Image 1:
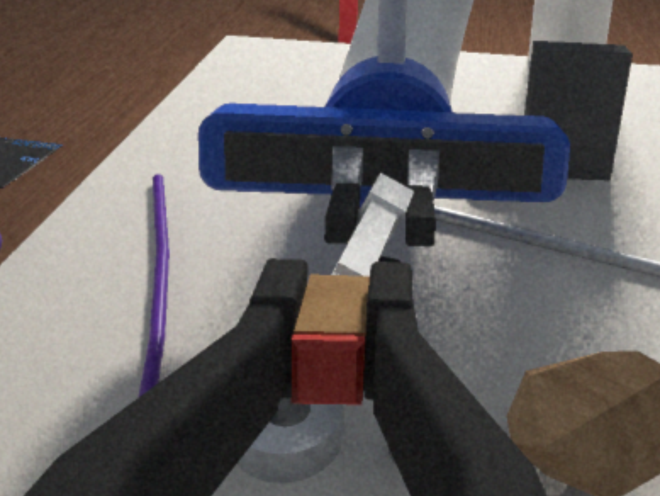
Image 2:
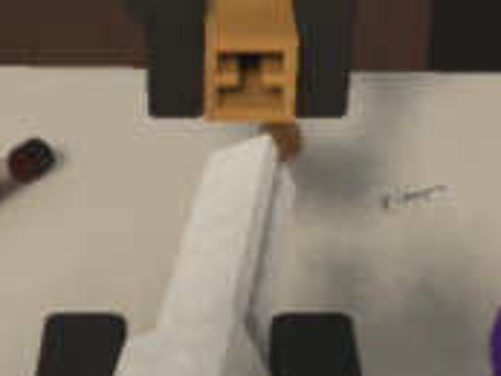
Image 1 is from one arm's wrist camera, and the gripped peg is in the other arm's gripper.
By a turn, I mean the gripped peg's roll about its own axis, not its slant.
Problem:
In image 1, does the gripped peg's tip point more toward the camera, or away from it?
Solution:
toward

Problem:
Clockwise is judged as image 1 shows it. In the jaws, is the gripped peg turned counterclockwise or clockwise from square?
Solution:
clockwise
